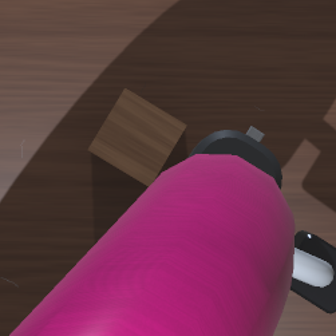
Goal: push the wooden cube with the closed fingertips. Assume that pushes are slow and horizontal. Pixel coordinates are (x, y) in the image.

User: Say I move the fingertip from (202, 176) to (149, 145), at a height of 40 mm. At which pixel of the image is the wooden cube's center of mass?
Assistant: (137, 138)

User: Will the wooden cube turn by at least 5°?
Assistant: No.
